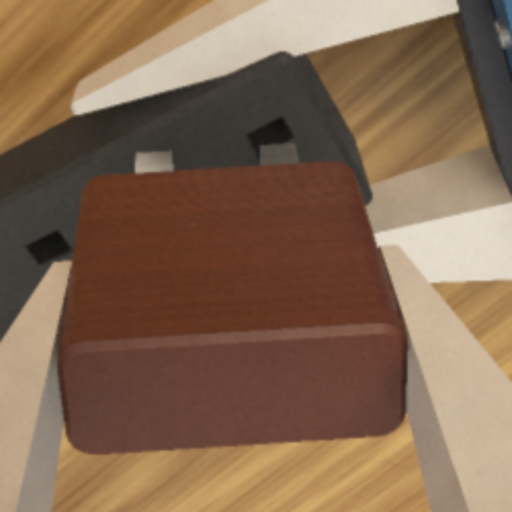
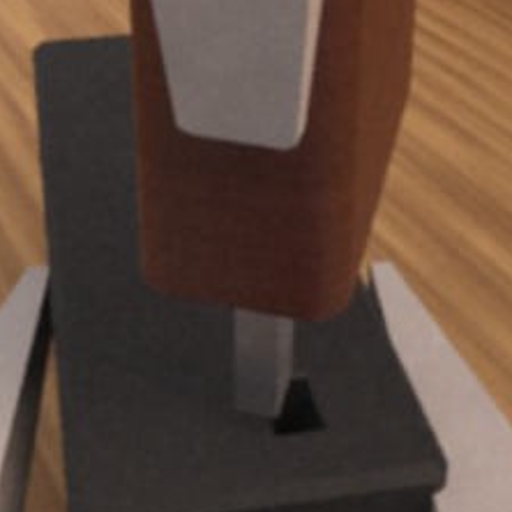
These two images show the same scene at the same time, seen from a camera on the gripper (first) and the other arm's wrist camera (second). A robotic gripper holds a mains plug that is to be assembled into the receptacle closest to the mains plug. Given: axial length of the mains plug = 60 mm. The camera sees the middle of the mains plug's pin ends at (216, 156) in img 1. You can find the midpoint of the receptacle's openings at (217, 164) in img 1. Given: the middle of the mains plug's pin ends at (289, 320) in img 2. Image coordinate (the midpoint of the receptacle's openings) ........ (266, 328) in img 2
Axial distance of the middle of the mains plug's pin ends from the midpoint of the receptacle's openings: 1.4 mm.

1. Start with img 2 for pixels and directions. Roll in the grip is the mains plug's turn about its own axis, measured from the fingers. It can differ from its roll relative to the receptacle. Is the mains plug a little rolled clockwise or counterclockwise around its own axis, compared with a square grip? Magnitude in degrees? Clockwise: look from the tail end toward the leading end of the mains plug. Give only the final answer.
0°
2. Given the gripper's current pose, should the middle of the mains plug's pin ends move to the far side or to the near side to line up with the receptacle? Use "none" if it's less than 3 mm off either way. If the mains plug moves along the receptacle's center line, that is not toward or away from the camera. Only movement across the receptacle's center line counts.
none
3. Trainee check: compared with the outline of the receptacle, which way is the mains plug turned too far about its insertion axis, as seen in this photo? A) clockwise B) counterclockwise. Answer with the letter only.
A
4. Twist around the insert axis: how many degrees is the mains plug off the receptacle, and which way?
26°, clockwise
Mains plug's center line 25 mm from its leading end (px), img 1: (222, 236)
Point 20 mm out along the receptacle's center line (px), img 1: (220, 225)
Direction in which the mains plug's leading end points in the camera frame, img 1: [-0.04, -0.39, 0.92]
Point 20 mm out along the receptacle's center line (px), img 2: (270, 168)
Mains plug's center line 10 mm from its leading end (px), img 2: (291, 243)
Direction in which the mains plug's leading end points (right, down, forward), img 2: [0.02, 0.91, 0.41]
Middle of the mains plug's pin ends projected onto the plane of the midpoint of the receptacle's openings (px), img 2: (289, 331)
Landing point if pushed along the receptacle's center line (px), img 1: (215, 152)
